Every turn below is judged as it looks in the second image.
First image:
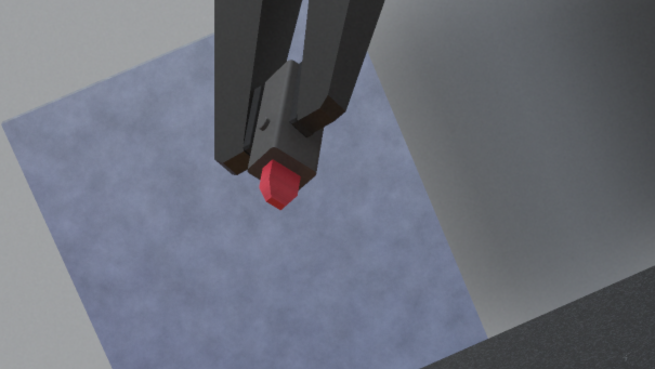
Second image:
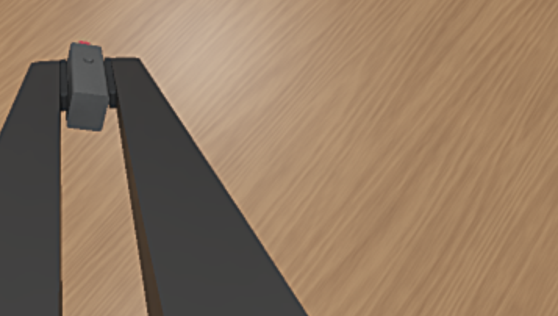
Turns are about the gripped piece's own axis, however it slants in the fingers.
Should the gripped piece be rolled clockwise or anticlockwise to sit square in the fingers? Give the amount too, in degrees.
12° anticlockwise
